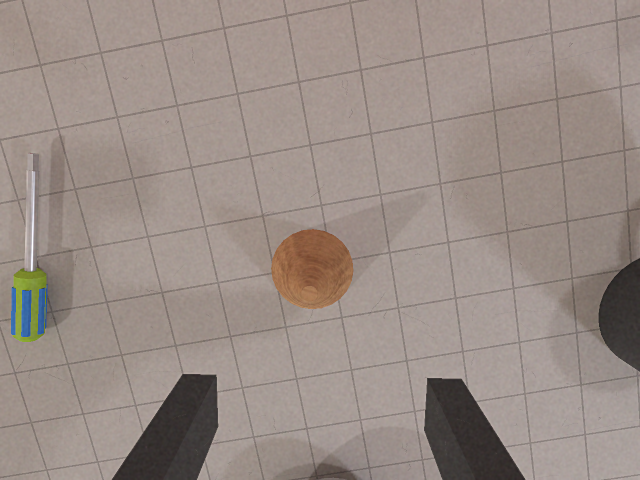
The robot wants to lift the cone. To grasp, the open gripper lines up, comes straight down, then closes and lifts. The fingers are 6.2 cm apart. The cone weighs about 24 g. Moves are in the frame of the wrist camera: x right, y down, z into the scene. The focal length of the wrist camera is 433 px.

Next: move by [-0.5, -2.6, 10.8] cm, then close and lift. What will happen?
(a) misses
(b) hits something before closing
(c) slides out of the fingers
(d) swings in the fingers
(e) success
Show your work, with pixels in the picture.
Open fingertips: [255, 280] and [367, 281]
Their height above the table: 2.9 cm
Way in: clear.
The fingers overlap it by 2.0 cm from their tips.
Width at the pads: 2.3 cm
Once gripped, the pads press on it about 25° from head-on.
Weight: about 24 g
Center of mass: [311, 275], 0.1 cm horizontally from the middle of where it's gripped
The pads can hold that.
Answer: e

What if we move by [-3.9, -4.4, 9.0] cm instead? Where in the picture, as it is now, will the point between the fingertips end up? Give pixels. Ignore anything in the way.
[245, 248]

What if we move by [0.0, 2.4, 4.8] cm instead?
[321, 416]
